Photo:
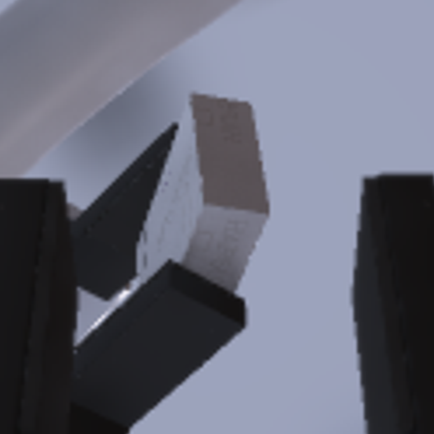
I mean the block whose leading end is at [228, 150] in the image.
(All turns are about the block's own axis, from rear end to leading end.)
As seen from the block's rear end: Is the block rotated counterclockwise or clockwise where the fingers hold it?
clockwise
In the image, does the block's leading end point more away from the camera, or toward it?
toward
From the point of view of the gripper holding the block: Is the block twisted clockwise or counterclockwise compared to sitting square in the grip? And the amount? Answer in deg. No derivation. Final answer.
5 deg clockwise
